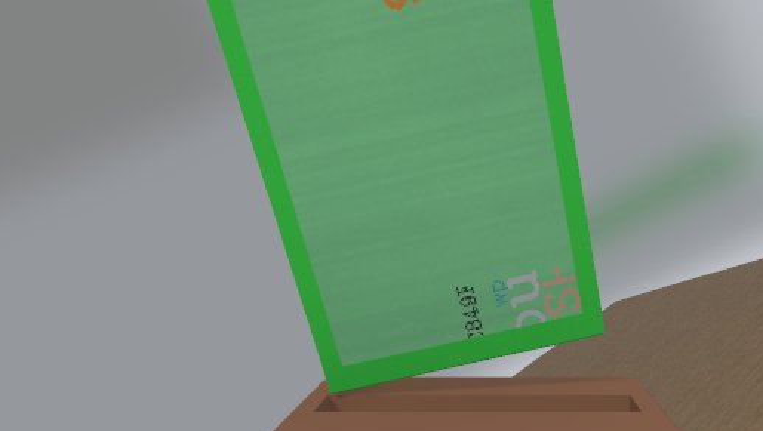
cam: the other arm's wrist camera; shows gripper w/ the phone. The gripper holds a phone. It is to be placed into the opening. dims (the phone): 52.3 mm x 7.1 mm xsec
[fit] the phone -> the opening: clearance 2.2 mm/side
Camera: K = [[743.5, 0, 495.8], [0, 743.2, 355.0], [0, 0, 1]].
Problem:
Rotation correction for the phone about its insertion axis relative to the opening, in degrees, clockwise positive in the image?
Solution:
+4
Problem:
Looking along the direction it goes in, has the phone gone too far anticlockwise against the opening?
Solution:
Yes
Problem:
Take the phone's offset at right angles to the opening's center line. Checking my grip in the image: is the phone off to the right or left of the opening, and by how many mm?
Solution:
Left, 1.9 mm
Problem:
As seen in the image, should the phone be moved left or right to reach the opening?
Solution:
Right
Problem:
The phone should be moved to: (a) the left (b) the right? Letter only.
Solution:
b
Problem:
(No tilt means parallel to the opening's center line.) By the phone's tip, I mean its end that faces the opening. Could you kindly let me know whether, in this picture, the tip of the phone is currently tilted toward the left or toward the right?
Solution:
The tip is tilted toward the right.
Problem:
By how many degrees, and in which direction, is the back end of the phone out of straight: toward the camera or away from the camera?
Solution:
10°, toward the camera
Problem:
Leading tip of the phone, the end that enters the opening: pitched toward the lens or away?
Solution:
Away
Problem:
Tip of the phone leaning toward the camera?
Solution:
No
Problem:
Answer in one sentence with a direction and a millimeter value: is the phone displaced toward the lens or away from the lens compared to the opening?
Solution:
It is displaced 9.2 mm away from the lens.
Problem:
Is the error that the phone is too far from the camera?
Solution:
Yes
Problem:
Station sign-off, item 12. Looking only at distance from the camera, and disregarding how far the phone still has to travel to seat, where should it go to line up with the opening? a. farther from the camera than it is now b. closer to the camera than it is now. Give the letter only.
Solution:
b
